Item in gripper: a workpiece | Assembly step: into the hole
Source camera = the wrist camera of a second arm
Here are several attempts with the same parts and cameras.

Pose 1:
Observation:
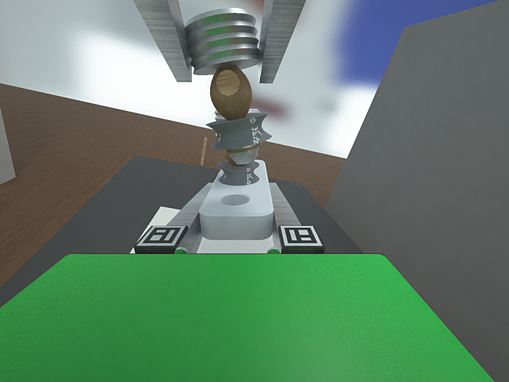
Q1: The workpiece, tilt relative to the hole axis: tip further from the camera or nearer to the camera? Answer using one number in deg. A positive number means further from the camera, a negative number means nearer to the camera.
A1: 1
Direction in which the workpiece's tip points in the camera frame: [0.17, 0.91, 0.39]
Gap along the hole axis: 24.5 mm

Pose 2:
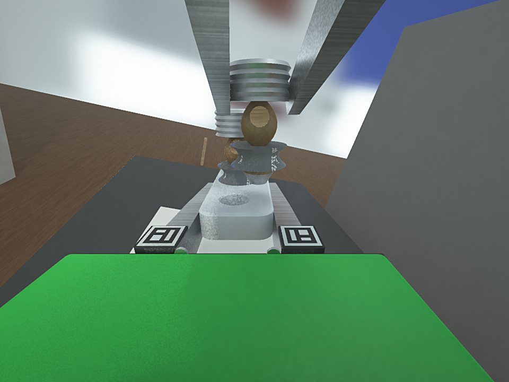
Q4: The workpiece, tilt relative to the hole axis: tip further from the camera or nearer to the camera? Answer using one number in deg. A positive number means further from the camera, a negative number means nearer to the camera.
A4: 0
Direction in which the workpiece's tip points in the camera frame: [0.00, 0.93, 0.37]
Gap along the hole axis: 10.1 mm

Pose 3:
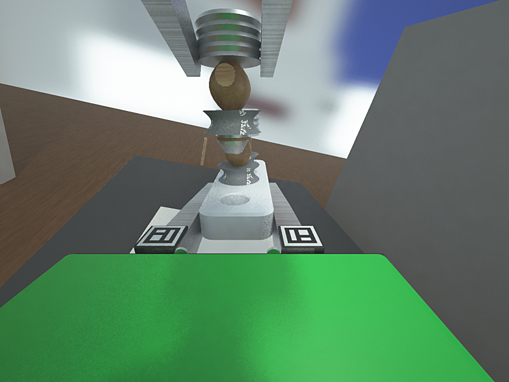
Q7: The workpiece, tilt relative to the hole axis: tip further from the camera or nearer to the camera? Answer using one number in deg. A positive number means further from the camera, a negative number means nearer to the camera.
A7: -1
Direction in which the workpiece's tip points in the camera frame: [0.00, 0.94, 0.35]
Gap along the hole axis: 27.7 mm

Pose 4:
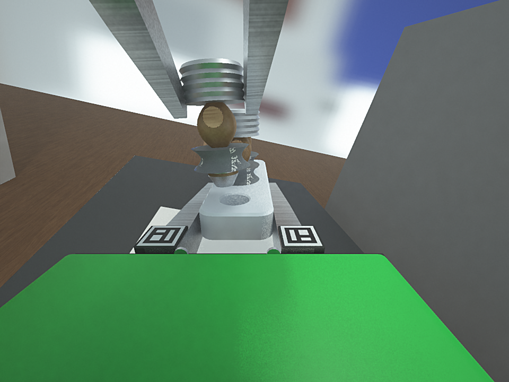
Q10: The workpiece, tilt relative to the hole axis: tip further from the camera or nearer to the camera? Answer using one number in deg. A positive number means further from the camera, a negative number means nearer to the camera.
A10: -4
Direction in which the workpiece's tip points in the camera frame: [0.06, 0.95, 0.32]
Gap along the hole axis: 9.5 mm

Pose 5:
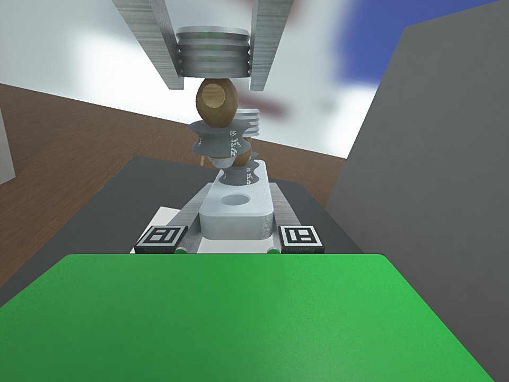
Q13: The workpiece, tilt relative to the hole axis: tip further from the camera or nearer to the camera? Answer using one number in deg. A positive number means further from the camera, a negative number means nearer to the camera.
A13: 10
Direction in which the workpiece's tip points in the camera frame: [-0.01, 0.85, 0.52]
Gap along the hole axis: 21.3 mm

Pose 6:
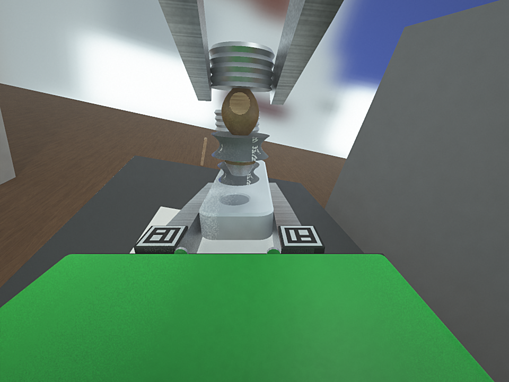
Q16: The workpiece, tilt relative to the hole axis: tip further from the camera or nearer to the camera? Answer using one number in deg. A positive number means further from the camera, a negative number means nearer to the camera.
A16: -1
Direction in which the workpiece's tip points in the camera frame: [-0.04, 0.93, 0.35]
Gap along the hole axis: 15.8 mm

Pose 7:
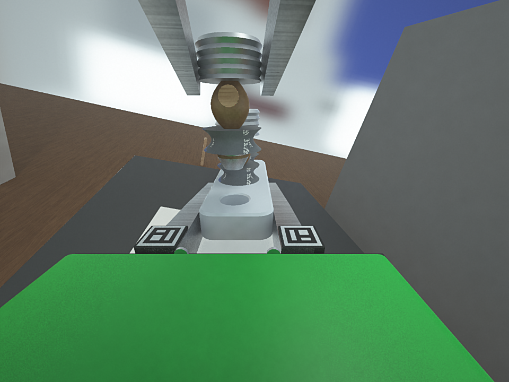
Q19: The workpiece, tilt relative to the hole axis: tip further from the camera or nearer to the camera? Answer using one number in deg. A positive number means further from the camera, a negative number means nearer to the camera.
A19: 0
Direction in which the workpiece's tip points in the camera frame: [0.00, 0.93, 0.37]
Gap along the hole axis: 19.1 mm

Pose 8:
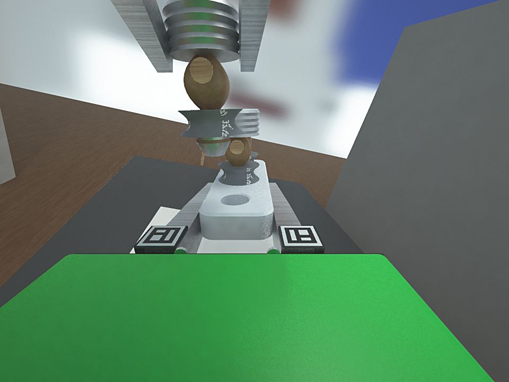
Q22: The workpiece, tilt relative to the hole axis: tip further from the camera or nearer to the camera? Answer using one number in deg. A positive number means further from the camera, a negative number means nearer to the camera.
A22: 0
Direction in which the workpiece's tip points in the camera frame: [0.02, 0.93, 0.37]
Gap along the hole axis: 28.3 mm
